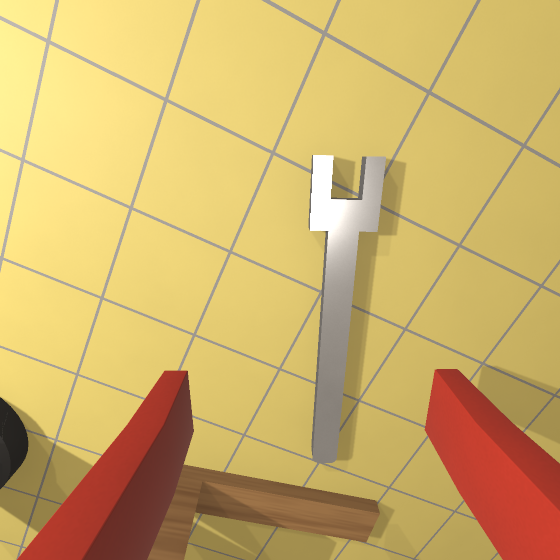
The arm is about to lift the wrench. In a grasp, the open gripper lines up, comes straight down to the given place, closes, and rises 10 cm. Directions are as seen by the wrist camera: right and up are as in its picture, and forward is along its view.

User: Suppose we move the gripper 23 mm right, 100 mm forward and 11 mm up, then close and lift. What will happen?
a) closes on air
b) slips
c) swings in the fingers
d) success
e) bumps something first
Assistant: d

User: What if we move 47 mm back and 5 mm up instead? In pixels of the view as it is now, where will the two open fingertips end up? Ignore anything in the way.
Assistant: (121, 468) and (545, 465)

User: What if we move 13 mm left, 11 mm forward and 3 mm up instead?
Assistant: (162, 381) and (378, 380)
